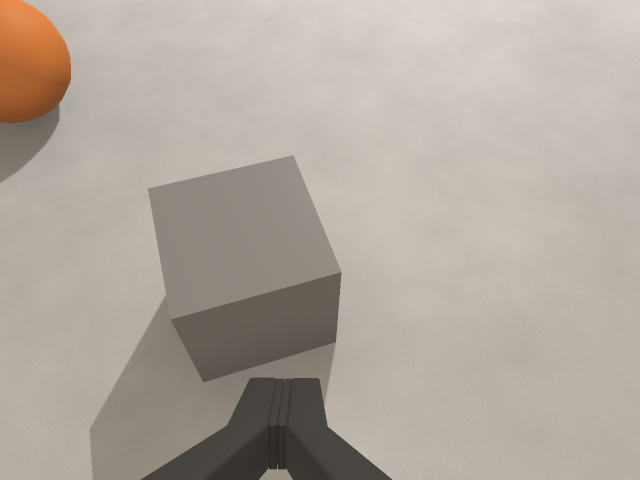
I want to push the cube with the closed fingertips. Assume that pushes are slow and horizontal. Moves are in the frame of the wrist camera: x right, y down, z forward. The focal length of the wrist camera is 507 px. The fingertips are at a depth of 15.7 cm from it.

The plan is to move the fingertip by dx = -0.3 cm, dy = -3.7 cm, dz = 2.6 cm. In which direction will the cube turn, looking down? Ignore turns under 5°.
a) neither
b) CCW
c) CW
b
